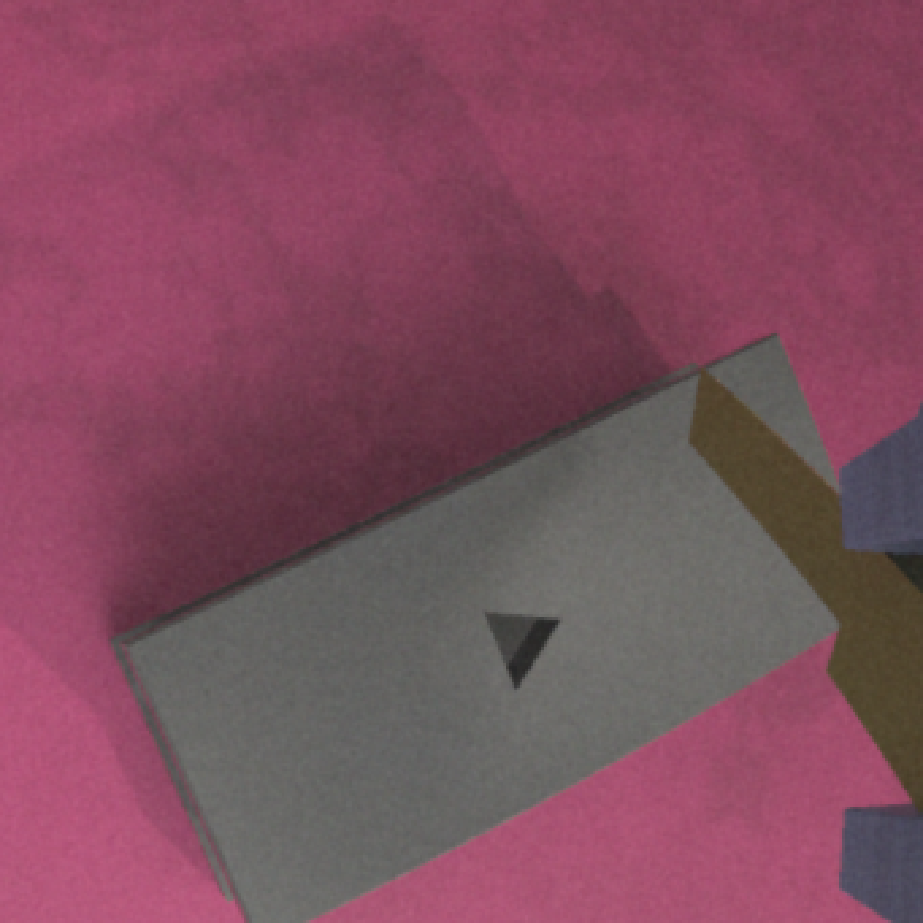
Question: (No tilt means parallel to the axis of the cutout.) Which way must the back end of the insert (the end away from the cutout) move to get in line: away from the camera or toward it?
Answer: Away from the camera
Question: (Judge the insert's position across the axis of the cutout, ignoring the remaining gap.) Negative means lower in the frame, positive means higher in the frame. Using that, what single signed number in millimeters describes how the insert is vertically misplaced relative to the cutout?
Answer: +21 mm
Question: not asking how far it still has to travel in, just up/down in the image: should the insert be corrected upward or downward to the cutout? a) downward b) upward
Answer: a
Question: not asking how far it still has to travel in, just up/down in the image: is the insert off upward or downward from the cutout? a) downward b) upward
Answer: b
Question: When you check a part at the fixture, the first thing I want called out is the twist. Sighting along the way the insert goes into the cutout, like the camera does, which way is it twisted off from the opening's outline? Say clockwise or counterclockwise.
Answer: clockwise
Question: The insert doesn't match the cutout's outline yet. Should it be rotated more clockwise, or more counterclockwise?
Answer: It should be rotated more counterclockwise.
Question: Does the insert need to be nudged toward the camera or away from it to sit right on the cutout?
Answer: Toward it
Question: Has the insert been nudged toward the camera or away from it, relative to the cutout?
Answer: Away from it
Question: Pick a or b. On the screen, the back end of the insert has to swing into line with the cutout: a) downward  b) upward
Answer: b
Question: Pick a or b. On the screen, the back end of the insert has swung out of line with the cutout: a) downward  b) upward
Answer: a
